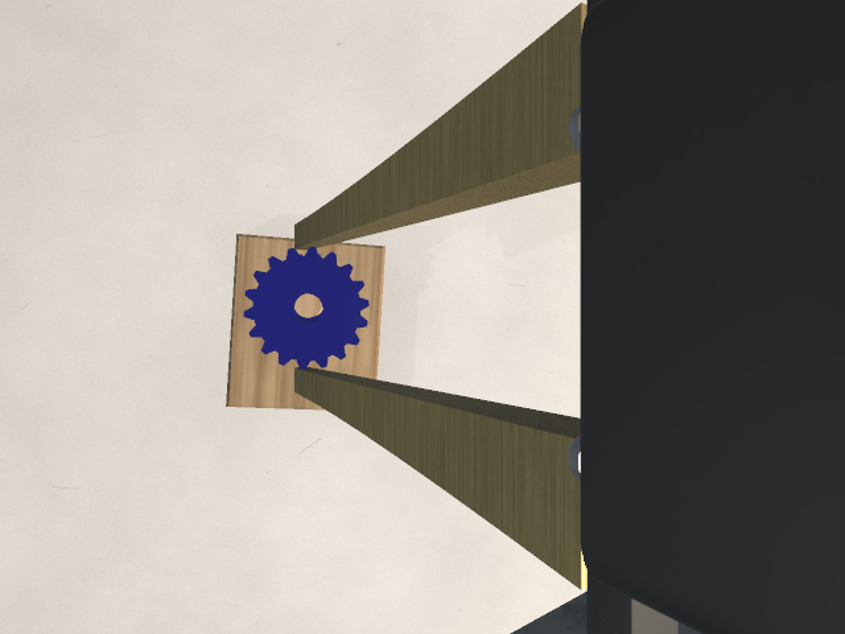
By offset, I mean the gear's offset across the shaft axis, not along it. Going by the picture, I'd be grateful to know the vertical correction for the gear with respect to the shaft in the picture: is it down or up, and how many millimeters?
Up, 1.1 mm

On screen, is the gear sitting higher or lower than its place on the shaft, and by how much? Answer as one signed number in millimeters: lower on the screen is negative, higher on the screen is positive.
-1.1 mm

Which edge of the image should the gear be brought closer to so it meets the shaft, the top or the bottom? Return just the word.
top
